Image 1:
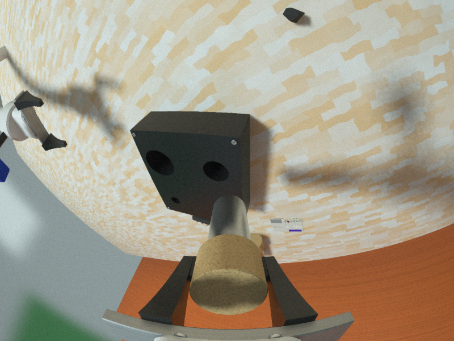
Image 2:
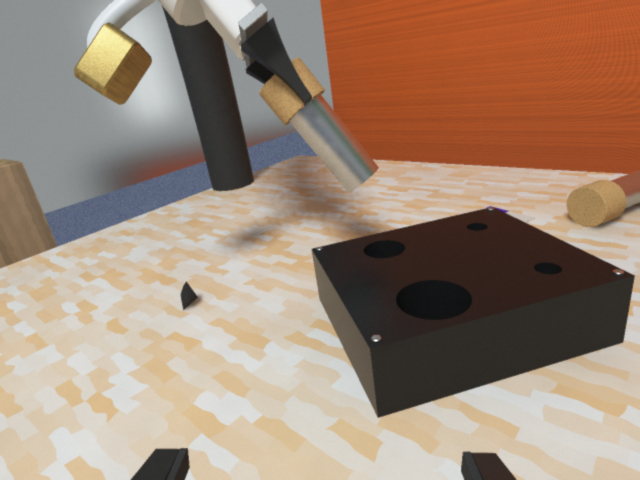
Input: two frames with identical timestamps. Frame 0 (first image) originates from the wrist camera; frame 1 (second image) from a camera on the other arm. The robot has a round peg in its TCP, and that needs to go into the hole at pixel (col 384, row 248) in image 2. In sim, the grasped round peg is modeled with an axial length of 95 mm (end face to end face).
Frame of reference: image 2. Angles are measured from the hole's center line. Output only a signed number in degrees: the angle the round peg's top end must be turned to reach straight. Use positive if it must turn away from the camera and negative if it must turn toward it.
-7
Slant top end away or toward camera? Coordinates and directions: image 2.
toward
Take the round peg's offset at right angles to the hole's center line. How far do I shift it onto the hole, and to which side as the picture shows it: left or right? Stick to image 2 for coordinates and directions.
11 mm to the right
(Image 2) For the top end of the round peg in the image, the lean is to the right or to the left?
left
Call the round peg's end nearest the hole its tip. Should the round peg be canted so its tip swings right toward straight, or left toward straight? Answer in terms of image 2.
Left
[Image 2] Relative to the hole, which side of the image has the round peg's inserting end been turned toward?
Right
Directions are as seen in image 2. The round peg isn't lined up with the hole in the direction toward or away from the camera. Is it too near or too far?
Too far
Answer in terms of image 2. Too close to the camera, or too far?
Too far.
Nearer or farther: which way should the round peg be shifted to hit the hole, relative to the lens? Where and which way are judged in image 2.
Nearer
